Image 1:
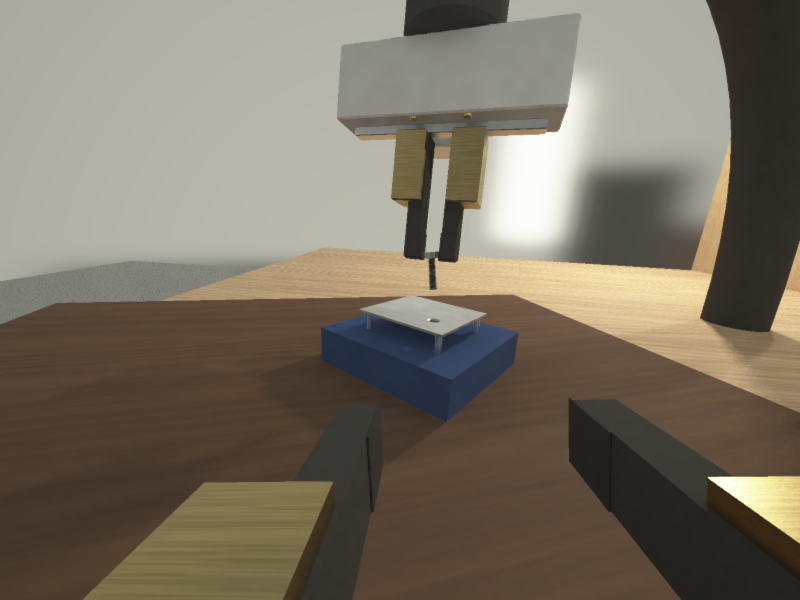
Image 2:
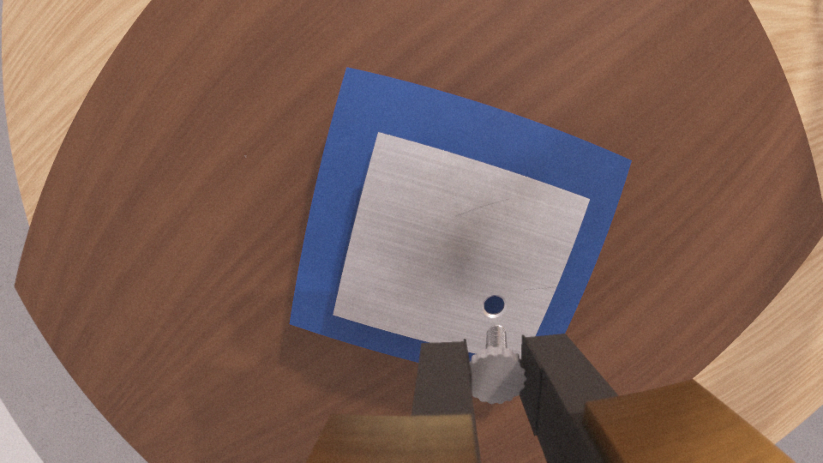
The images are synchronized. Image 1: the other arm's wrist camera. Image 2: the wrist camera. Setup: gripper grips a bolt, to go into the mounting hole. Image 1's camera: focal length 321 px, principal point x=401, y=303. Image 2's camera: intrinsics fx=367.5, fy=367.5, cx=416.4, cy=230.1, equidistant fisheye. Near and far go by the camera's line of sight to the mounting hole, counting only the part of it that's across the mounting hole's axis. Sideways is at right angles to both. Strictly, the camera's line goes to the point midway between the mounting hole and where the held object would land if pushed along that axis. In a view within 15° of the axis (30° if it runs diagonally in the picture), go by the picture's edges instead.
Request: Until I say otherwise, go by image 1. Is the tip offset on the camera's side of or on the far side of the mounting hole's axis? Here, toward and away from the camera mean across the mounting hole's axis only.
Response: far side
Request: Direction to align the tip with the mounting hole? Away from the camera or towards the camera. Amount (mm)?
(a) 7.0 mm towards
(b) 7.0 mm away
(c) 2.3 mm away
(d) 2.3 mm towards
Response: d
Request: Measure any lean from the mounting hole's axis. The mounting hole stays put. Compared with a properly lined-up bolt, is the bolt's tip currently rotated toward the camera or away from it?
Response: The tip is rotated 6° toward the camera.
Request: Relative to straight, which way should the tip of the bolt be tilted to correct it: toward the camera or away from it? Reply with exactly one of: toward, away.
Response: away
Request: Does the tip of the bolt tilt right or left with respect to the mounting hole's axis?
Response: right
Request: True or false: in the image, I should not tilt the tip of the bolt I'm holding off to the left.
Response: False
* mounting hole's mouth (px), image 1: x=433, y=320
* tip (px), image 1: x=433, y=289
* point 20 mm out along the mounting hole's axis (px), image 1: x=436, y=293
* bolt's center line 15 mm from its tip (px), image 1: x=432, y=268
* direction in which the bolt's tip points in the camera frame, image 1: [0.07, 0.99, 0.14]
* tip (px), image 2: x=496, y=333
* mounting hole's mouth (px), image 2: x=494, y=306
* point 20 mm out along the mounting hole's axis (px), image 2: x=504, y=334
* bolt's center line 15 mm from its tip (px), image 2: x=496, y=357
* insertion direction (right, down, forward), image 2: [0.04, -0.24, 0.97]
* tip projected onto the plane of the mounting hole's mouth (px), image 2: x=486, y=302
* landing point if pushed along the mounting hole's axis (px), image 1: x=430, y=319
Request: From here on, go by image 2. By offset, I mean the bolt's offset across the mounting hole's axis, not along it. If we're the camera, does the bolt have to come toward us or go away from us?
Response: away from us
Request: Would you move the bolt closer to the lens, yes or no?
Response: No
